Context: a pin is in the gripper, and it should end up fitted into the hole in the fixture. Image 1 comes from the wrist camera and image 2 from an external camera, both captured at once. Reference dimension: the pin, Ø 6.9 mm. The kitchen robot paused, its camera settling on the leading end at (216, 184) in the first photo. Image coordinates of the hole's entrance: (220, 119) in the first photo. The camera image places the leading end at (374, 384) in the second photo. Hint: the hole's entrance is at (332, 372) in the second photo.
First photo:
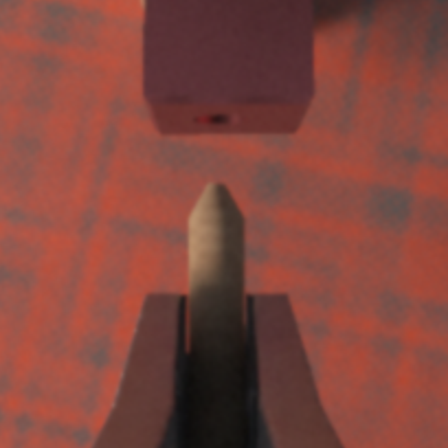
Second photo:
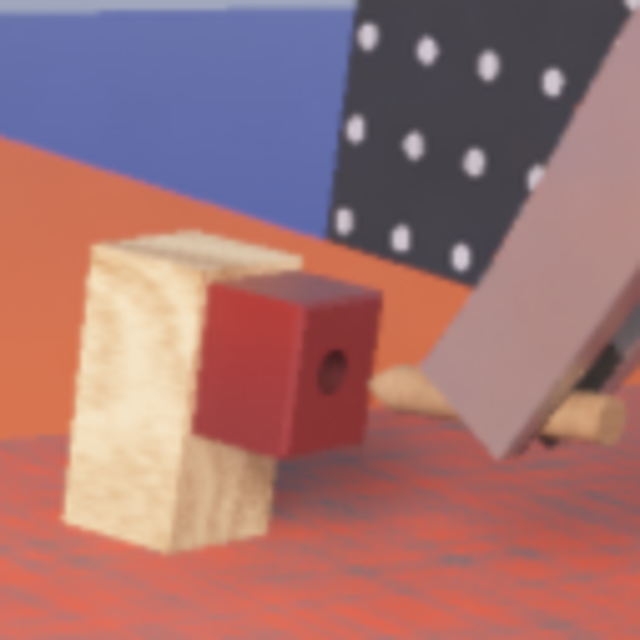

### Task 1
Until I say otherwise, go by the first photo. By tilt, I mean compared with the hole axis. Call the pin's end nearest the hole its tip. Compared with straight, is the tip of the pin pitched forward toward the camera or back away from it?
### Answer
The tip is pitched back away from the camera.
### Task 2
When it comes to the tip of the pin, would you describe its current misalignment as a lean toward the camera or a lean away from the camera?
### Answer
Away
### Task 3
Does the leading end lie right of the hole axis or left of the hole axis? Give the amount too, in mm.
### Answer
0.6 mm left
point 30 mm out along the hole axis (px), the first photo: (222, 363)
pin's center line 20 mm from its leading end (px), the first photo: (217, 348)
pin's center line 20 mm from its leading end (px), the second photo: (485, 401)
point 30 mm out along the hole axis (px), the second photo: (496, 414)
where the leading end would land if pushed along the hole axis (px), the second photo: (330, 372)
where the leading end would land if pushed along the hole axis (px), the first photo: (216, 119)
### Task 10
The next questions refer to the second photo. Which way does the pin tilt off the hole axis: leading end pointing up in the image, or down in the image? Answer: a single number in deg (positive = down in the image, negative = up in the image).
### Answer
4.6
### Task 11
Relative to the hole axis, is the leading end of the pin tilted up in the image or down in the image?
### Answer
down
